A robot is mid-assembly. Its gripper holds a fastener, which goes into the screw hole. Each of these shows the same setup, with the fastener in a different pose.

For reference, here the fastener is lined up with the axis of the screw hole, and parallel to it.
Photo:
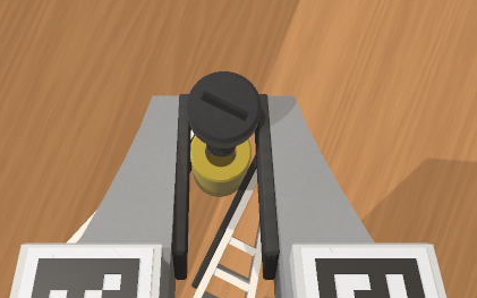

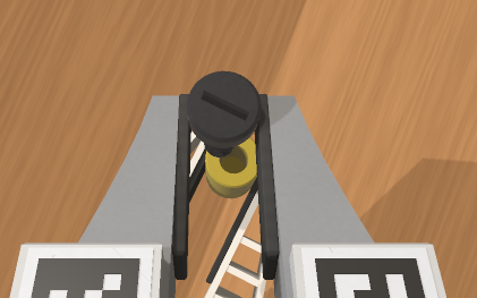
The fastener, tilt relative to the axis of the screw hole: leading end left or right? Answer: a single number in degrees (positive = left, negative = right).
1
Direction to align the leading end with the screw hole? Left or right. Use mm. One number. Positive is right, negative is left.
3.5
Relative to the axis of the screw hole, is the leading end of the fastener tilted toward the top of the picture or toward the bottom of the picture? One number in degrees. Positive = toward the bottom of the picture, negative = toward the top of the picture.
2
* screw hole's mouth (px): [233, 159]
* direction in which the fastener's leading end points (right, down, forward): [-0.02, 0.23, 0.97]

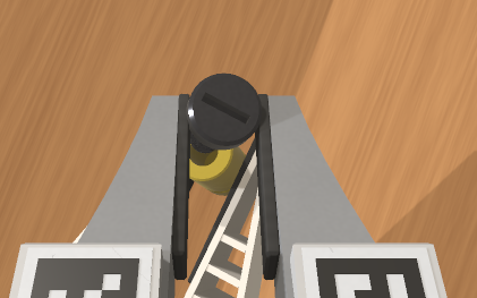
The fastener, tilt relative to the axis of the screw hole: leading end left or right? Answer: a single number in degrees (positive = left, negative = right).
21
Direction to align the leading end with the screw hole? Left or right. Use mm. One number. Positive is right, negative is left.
-3.2
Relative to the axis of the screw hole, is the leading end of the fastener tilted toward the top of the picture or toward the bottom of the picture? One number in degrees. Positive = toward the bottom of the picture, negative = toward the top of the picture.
-3
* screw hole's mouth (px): [203, 151]
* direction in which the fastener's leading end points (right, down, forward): [-0.14, 0.18, 0.97]

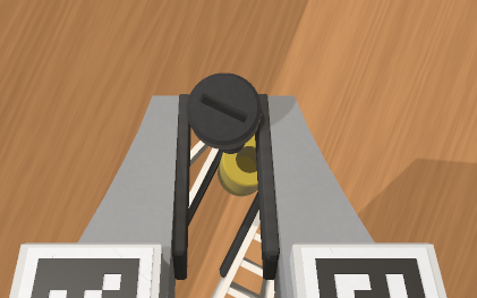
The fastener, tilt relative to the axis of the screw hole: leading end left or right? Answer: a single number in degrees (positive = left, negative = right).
-7
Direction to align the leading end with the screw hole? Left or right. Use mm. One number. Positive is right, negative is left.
6.4
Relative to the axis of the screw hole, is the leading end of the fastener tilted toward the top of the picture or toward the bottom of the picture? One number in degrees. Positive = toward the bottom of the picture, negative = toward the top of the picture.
0
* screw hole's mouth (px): [249, 159]
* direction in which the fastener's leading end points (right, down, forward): [0.07, 0.19, 0.98]

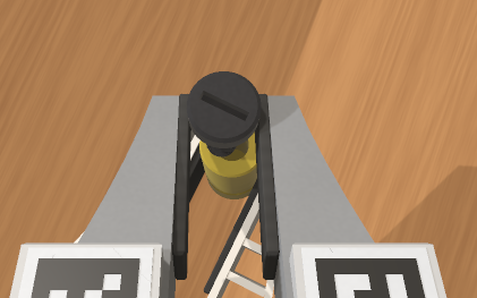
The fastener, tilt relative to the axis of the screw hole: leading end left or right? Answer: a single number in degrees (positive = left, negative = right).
3
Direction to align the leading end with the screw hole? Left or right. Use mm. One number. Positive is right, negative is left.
1.9
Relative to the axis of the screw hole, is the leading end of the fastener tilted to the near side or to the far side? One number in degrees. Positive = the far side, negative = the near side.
4
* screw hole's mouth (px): [232, 144]
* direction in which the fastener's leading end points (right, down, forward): [0.00, 0.22, 0.97]

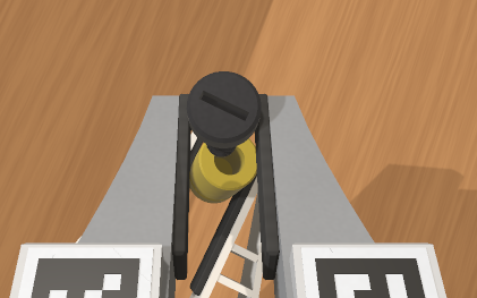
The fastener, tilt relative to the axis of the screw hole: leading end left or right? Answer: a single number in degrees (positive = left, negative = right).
-8
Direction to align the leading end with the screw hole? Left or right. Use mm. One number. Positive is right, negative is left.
3.2
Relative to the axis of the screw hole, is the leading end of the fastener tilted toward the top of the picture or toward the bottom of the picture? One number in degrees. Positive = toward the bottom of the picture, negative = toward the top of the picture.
0
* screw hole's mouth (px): [229, 159]
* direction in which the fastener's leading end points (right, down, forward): [0.00, 0.22, 0.97]
